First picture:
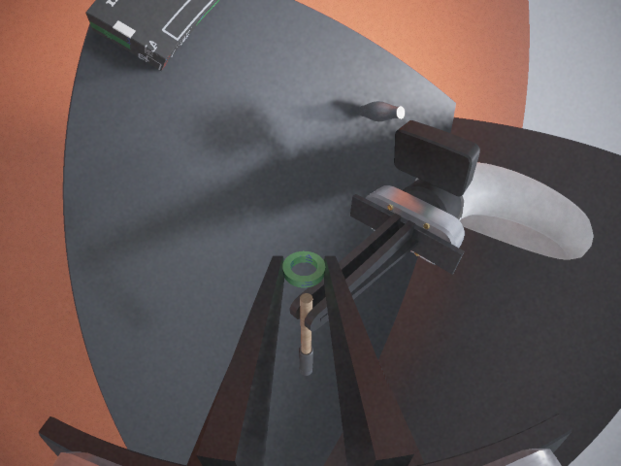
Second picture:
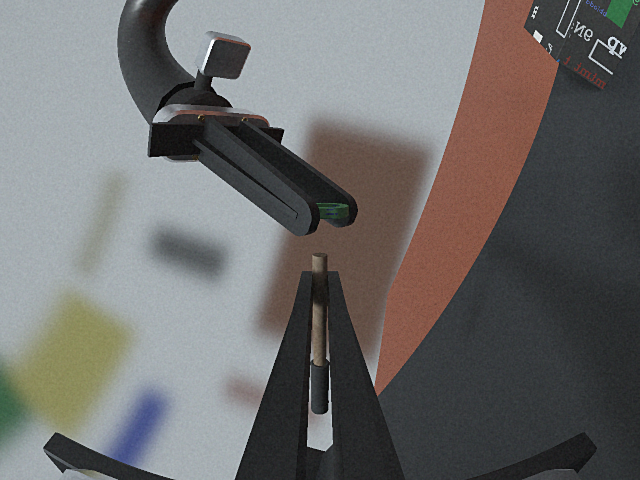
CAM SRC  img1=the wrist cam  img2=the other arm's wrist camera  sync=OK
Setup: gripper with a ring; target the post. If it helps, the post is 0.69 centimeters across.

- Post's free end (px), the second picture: (320, 254)
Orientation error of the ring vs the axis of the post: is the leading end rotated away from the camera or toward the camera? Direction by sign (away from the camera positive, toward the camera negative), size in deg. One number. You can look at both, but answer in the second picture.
0
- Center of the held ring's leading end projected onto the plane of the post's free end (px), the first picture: (304, 295)
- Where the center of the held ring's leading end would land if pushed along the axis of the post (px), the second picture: (325, 255)
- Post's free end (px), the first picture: (306, 298)
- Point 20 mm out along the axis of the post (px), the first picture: (306, 273)
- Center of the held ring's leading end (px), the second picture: (325, 215)
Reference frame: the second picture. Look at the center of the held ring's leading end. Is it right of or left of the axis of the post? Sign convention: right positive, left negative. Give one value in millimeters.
2
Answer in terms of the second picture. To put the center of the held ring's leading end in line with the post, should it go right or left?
Left
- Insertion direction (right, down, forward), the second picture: [0.00, 0.97, 0.24]
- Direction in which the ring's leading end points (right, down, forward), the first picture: [-0.01, 0.77, 0.64]
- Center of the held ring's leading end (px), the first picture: (304, 272)
